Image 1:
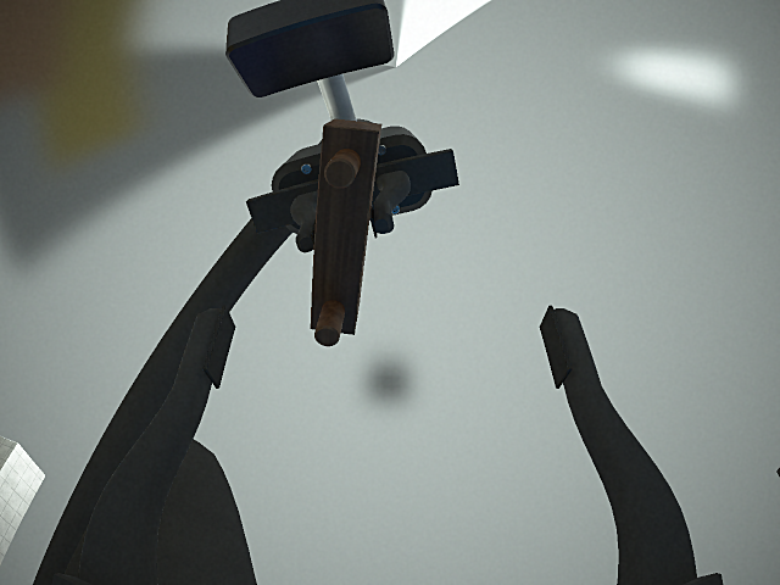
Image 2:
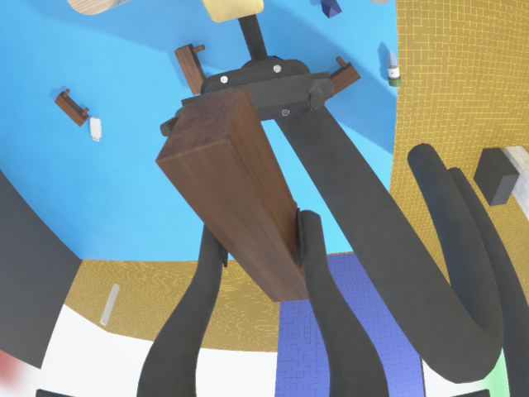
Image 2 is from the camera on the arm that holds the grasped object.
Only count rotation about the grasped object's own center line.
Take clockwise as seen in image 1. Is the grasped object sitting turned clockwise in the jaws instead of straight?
Yes
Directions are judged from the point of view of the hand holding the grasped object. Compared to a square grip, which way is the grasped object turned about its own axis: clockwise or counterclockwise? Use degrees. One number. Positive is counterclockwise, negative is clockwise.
20
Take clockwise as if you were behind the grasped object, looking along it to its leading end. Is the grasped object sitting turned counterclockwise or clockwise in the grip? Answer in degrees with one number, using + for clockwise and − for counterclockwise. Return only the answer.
-20
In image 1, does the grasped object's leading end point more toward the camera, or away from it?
Toward
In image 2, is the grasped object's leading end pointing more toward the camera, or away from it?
Away
